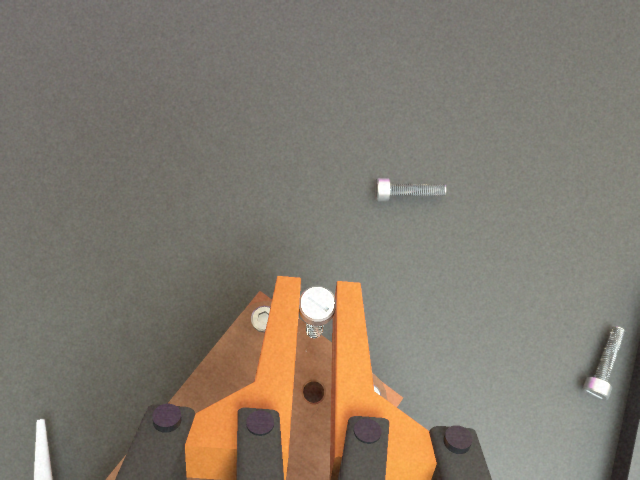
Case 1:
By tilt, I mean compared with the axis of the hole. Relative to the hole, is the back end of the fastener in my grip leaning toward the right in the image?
No
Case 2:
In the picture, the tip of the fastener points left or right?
right
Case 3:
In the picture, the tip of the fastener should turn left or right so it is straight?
left
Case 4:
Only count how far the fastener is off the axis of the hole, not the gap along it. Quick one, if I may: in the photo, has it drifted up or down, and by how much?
Up, 13.0 mm
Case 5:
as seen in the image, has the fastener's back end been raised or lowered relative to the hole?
it's been raised.
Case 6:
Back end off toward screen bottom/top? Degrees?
Toward screen top, 2°
